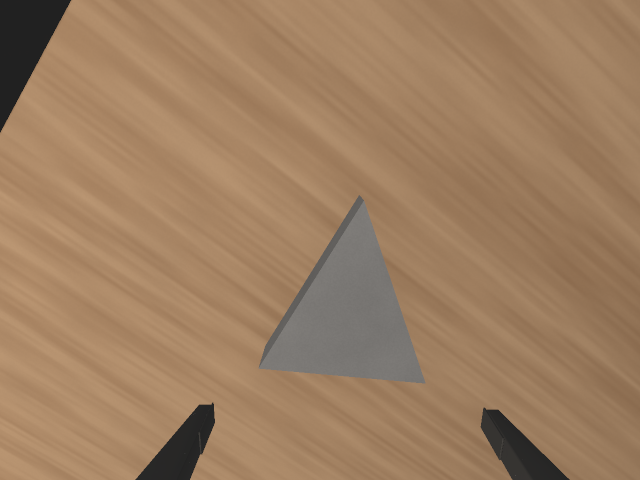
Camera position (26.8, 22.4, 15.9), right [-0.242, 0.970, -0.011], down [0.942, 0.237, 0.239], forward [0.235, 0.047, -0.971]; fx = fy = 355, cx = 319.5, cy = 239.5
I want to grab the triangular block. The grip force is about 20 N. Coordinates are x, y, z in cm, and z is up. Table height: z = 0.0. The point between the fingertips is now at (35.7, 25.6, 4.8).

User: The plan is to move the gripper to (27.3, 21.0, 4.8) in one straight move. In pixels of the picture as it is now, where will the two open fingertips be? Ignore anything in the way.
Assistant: (115, 153) and (436, 157)

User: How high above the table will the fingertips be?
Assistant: 4.8 cm

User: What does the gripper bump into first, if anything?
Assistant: Nothing
